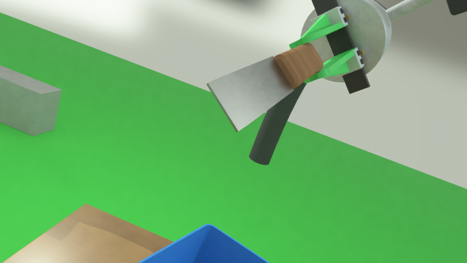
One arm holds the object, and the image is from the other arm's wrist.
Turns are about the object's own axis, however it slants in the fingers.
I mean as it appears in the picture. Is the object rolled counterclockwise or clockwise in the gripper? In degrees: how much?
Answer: Counterclockwise, 9°

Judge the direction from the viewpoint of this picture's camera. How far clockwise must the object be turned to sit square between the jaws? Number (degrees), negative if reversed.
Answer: 9
